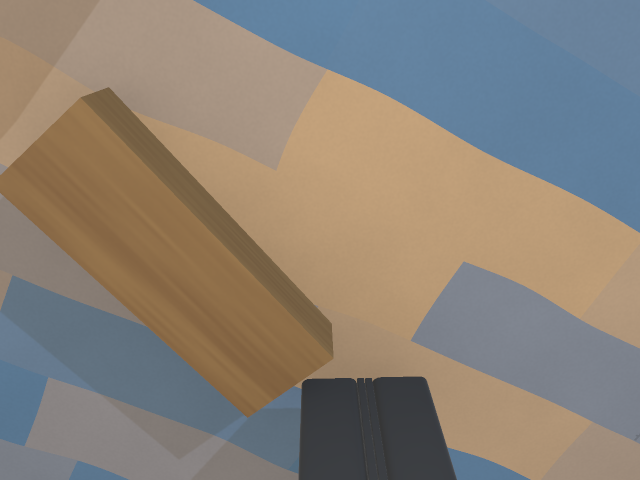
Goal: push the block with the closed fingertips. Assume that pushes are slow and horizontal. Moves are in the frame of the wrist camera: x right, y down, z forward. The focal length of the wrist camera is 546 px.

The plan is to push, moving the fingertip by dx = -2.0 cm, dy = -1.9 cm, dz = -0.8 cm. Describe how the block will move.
It slides along with almost no turn.
